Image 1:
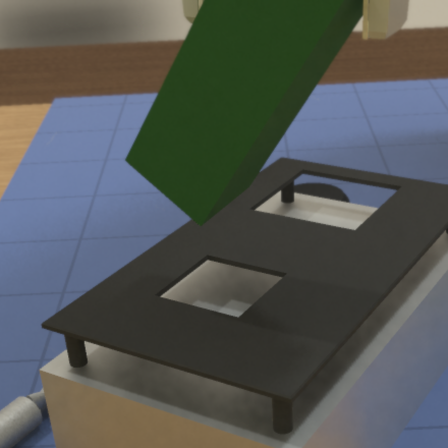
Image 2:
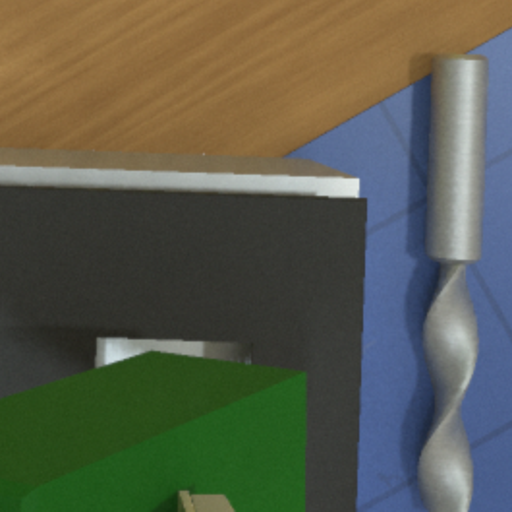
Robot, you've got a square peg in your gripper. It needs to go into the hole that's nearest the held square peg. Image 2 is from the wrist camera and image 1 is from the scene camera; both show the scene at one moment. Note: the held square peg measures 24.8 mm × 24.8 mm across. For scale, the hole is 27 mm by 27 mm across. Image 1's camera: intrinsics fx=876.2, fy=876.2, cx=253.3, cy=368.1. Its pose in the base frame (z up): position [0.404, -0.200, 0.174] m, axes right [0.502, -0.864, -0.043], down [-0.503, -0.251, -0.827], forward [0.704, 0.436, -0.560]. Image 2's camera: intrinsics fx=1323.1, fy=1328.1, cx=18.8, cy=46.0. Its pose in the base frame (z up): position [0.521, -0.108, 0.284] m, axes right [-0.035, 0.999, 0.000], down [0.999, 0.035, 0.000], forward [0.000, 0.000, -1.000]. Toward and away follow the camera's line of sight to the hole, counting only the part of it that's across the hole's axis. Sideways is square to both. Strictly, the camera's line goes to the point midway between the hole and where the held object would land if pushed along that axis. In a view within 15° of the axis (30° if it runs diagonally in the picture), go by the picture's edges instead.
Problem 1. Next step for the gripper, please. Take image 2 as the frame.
Swing the square peg's back end 30.2 deg right and 18.3 deg away from the camera, pivoting on its leading end. Roll it 2.0 deg clockwise, as seen from its back end. Move the square peg 6.4 mm left and 3.1 mm away from the camera. Then slide it straight in.

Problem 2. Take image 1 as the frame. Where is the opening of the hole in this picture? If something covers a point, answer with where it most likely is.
[221, 284]

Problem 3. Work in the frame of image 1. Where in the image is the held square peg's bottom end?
[187, 177]

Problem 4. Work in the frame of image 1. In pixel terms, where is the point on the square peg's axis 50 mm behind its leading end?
[280, 17]

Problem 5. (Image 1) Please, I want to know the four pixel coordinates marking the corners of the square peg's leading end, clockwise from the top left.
[129, 164], [178, 133], [242, 188], [197, 224]

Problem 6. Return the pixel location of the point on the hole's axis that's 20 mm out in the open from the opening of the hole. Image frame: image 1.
[217, 218]

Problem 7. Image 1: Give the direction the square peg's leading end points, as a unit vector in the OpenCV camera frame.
[-0.45, 0.53, 0.72]

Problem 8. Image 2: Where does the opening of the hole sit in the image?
[172, 419]

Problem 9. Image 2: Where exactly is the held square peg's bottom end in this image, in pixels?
[229, 444]

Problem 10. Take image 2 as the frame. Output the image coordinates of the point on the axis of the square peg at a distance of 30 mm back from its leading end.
[126, 494]

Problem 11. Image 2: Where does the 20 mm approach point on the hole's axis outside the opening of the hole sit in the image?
[187, 455]

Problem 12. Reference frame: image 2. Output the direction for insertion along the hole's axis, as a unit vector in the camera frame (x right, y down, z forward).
[0.00, 0.00, 1.00]

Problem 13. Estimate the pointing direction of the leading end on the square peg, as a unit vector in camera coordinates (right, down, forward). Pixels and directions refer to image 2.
[0.57, 0.03, 0.82]

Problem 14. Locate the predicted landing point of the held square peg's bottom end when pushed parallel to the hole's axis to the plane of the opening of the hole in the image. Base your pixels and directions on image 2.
[198, 387]

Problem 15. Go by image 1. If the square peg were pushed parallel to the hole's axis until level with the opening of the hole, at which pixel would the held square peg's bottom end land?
[197, 289]
